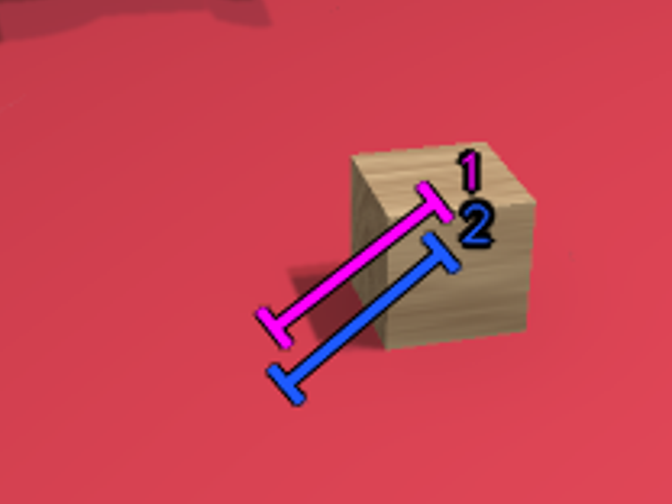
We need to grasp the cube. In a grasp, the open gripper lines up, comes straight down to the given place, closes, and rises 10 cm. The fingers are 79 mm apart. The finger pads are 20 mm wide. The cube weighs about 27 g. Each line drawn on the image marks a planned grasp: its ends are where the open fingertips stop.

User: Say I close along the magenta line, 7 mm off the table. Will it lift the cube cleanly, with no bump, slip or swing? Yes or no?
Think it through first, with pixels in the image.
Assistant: Open fingertips: (274, 328) and (435, 202)
Way in: clear.
The fingers overlap it by 29 mm from their tips.
They meet a corner or a slope.
That's too steep for friction to hold.
Answer: No
